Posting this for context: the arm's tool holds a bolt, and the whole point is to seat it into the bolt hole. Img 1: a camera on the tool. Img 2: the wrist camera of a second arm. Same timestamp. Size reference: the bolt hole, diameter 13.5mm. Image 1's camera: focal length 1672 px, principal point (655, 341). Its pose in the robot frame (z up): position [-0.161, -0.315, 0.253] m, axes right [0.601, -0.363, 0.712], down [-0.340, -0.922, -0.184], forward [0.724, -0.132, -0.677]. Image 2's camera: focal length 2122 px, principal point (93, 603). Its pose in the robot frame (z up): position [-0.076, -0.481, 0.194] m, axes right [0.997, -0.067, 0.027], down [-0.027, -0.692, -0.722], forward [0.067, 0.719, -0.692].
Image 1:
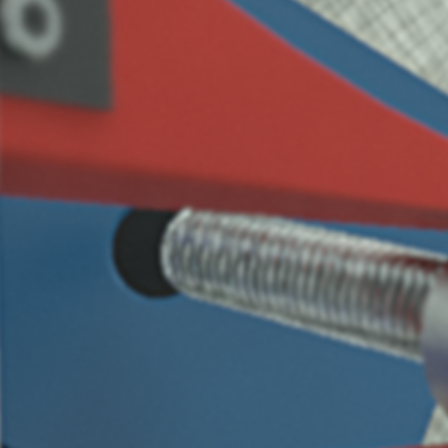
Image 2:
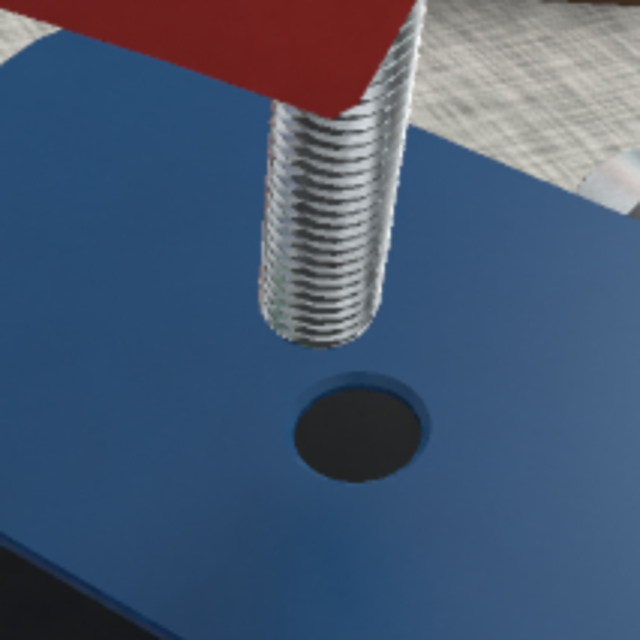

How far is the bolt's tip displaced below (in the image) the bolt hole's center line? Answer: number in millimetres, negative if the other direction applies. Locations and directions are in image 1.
0.1

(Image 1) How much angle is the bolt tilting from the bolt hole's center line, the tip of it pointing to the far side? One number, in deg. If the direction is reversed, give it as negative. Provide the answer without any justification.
-7

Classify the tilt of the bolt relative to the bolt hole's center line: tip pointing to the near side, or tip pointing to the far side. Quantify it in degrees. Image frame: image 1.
7 degrees to the near side

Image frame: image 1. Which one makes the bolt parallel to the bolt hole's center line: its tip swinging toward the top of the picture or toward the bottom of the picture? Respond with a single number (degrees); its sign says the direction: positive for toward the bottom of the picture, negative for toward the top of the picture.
9

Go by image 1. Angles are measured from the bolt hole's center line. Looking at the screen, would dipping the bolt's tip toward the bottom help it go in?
Yes

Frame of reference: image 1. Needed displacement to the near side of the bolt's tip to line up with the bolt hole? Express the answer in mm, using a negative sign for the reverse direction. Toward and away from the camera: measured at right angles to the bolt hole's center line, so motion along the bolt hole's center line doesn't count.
-3.5
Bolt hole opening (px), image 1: (161, 250)
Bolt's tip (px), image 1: (200, 250)
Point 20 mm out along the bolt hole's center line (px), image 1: (230, 249)
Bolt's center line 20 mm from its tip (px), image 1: (295, 274)
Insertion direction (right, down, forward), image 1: [-0.66, -0.03, 0.75]
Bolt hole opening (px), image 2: (357, 426)
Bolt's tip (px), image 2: (318, 302)
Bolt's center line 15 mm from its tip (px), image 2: (328, 211)
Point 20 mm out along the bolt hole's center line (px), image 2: (352, 294)
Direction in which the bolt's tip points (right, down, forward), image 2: [0.03, 0.43, 0.90]
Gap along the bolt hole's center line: 18.6 mm
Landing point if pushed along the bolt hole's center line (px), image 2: (324, 424)
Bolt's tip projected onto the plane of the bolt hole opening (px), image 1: (137, 251)
